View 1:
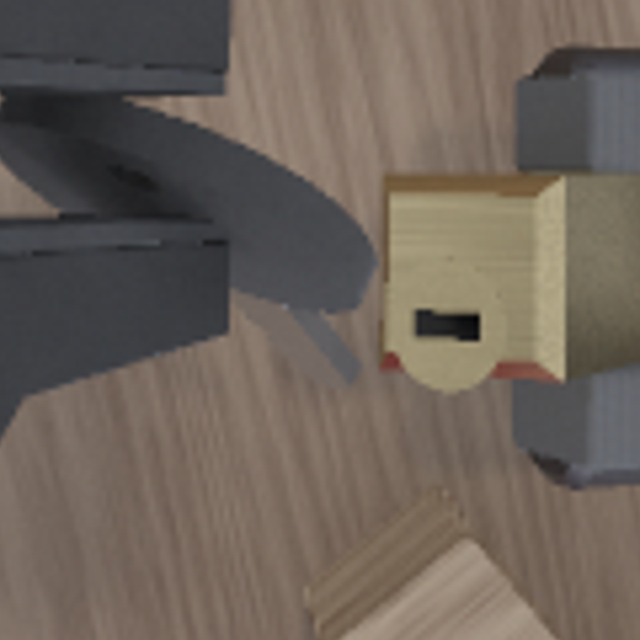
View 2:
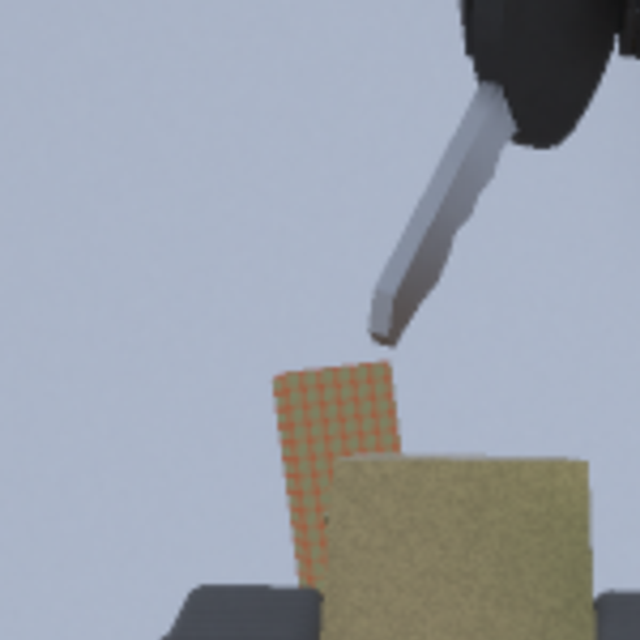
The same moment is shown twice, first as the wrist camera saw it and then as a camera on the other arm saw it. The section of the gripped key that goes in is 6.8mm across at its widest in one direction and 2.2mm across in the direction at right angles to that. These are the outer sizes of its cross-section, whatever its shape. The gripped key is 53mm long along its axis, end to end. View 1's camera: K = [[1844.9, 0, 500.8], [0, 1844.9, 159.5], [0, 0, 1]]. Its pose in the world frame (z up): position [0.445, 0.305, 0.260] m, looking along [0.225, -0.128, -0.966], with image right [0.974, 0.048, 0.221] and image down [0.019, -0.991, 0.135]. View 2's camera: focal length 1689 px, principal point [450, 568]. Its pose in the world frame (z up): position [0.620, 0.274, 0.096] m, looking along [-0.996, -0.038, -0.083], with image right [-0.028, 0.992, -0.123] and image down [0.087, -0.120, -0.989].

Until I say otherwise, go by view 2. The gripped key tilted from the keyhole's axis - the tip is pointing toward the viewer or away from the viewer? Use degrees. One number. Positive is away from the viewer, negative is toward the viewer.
17
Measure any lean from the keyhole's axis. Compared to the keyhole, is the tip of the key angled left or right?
Left.
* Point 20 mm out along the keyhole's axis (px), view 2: [411, 343]
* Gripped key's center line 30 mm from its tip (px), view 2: [514, 80]
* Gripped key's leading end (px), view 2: [381, 339]
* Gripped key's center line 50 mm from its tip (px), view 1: [131, 140]
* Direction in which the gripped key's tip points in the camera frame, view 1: [0.16, 0.40, 0.90]
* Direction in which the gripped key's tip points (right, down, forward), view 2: [-0.41, 0.87, -0.29]
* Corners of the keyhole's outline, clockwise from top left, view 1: [414, 309], [481, 312], [481, 341], [413, 337]
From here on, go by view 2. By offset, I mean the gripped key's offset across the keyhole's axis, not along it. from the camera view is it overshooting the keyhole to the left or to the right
to the left
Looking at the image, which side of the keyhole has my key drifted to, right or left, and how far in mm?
Left, 3 mm
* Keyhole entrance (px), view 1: [447, 325]
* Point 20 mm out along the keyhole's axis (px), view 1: [340, 343]
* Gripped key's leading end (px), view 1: [330, 375]
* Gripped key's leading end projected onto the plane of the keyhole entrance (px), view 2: [371, 527]
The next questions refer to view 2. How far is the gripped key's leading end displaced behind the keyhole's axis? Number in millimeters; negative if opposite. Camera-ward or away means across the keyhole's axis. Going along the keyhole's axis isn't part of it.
1
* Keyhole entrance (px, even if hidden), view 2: [403, 524]
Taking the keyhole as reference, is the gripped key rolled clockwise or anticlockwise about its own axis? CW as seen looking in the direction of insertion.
Clockwise
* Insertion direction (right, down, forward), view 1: [0.44, 0.00, 0.90]
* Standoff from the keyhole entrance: 21 mm
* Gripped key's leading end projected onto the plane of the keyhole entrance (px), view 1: [442, 353]
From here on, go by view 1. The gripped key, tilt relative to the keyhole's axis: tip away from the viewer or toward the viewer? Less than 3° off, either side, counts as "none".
Away
